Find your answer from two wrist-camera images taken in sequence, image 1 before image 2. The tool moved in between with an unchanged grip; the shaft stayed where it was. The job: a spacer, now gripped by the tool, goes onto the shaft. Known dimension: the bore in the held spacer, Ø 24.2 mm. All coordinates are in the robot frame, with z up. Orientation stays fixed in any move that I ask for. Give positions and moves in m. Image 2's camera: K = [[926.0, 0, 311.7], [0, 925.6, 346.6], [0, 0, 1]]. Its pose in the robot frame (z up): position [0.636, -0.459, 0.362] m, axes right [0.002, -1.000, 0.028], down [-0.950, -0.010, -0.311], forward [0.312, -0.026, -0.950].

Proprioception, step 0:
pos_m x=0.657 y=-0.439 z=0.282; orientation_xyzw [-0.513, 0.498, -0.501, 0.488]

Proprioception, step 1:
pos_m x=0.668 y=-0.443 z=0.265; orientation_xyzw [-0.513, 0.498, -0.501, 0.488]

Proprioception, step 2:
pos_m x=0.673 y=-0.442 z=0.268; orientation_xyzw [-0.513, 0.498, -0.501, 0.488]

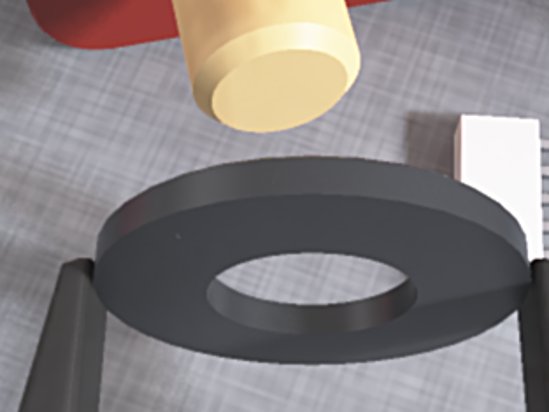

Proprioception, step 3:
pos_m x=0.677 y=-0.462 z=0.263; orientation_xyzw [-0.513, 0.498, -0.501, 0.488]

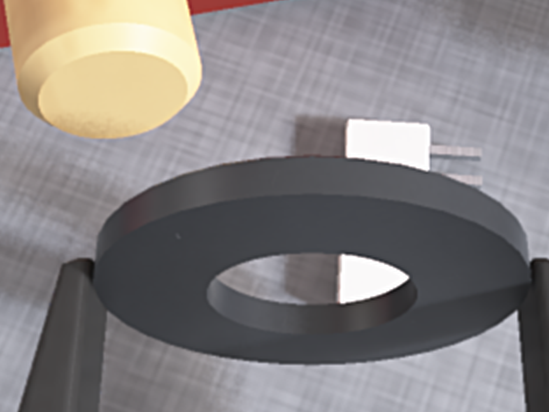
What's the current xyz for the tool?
x=0.677 y=-0.462 z=0.263
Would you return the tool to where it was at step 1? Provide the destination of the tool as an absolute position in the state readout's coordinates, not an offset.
x=0.668 y=-0.443 z=0.265
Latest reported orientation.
[-0.513, 0.498, -0.501, 0.488]
